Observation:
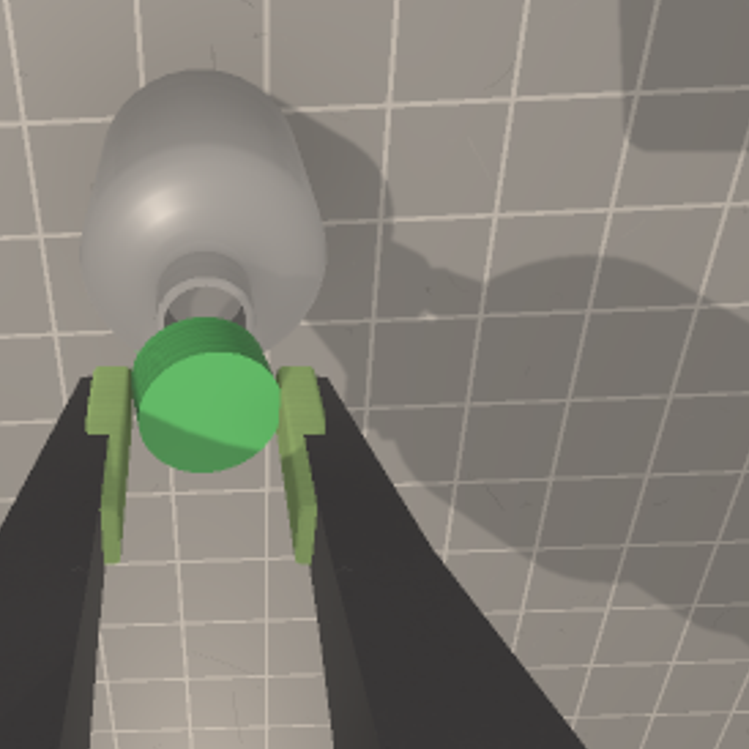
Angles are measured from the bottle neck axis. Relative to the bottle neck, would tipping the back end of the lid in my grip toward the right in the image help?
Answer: No
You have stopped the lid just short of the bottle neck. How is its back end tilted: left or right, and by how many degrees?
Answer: Right, 9°
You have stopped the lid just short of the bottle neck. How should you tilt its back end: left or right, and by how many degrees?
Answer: Left, 9°
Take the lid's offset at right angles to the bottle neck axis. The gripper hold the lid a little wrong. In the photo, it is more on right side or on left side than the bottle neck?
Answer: Left side
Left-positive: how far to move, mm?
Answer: -1.6 mm
